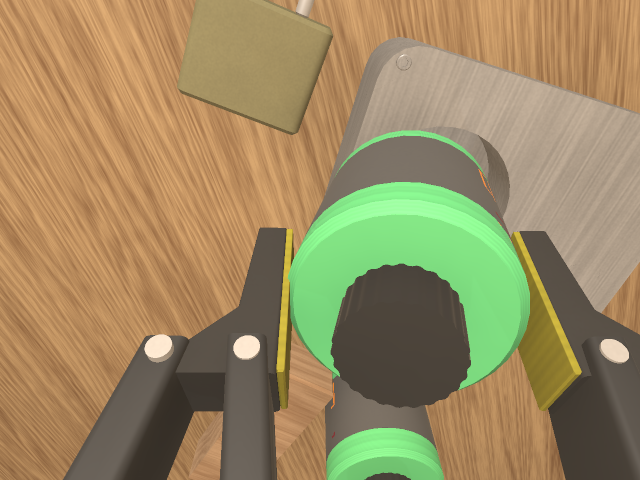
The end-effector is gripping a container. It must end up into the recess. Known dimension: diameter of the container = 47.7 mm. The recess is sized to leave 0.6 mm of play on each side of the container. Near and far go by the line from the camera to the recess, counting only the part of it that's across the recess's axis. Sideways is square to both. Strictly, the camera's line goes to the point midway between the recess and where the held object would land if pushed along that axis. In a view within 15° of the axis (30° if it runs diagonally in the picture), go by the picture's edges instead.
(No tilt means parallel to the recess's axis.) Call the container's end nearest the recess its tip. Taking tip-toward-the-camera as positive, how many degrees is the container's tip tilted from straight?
-6.8 degrees
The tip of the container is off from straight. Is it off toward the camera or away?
away
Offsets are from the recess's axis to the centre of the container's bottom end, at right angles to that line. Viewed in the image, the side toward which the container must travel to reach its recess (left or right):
Right
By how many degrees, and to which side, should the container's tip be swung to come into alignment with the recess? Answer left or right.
9.5 degrees, left
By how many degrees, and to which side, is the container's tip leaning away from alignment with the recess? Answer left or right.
9.5 degrees, right
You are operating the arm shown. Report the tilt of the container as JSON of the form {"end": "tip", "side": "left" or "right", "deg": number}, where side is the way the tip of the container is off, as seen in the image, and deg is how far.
{"end": "tip", "side": "right", "deg": 9.5}
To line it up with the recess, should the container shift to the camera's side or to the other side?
the other side
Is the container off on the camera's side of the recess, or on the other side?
the camera's side
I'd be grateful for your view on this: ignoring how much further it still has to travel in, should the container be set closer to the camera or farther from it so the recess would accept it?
farther
